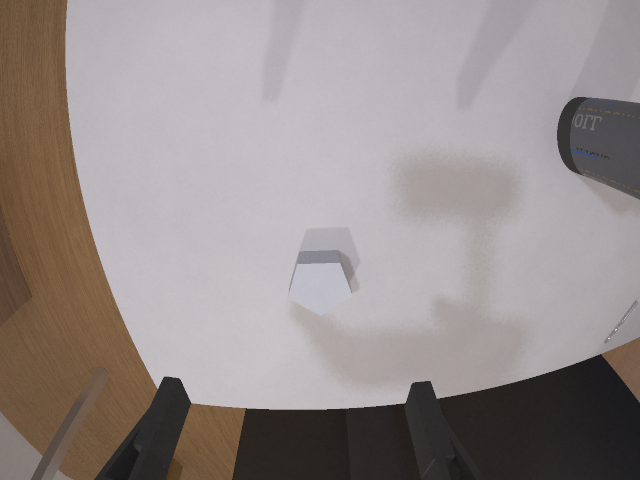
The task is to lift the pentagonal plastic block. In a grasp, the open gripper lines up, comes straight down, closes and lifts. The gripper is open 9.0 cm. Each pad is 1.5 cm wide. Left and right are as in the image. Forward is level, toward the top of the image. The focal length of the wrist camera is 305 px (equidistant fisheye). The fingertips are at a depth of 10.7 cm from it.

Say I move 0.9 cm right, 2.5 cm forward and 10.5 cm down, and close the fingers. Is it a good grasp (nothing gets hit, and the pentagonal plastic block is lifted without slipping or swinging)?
No
